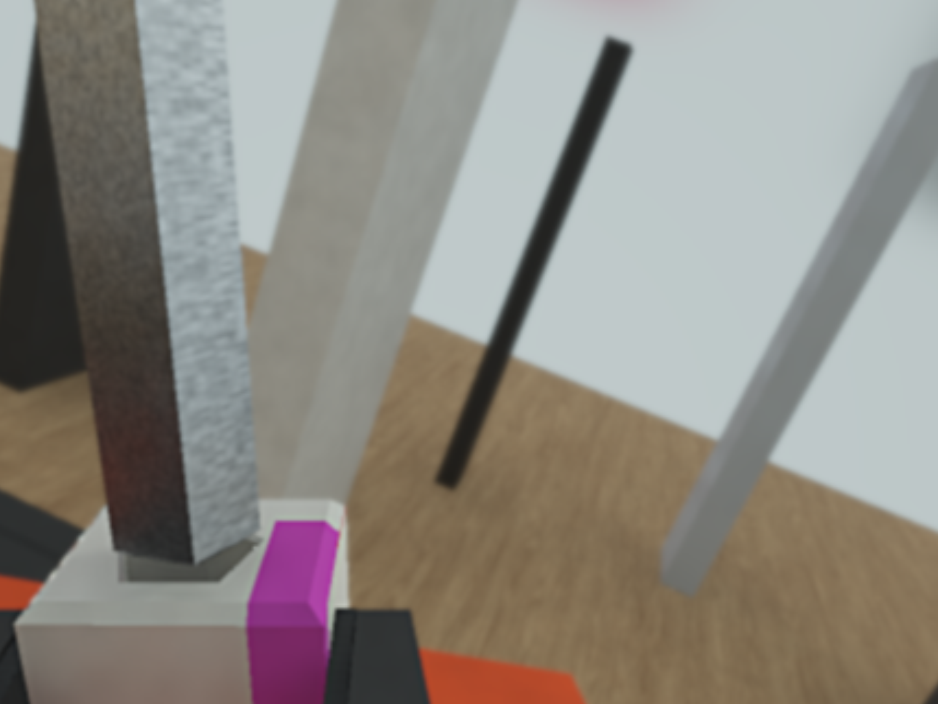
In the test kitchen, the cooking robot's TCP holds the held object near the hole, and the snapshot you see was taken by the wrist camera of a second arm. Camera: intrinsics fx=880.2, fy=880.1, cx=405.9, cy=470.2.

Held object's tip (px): (187, 538)
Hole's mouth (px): (185, 549)
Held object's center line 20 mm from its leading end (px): (164, 330)
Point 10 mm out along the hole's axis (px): (174, 455)
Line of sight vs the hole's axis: 63 degrees
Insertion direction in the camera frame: [0.00, 0.92, 0.39]
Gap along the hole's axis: 0.0023 m
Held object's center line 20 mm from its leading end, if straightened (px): (164, 330)
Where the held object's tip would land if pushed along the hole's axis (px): (189, 559)

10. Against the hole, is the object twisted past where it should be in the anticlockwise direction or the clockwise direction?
clockwise

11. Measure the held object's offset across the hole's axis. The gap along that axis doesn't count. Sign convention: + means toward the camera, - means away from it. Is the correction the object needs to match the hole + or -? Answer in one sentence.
The correction is -.

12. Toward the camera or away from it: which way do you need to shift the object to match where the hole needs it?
Away

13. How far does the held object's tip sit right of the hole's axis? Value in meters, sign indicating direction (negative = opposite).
0.0003
